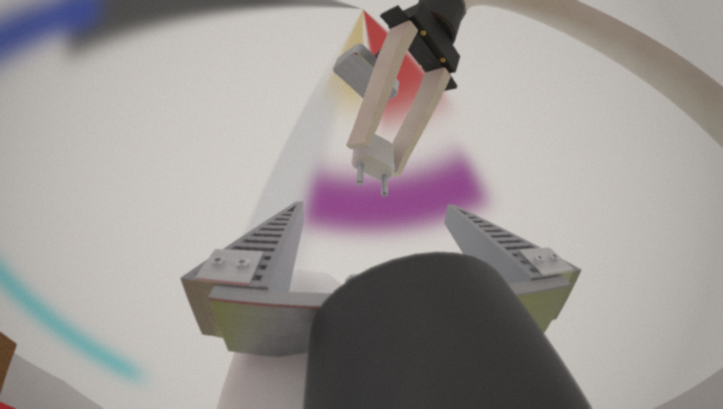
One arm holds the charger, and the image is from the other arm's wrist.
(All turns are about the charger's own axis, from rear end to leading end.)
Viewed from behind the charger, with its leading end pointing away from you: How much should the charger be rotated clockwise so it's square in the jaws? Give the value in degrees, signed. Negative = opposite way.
-19

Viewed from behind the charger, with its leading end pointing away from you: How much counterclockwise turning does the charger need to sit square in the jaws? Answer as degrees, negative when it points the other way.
19
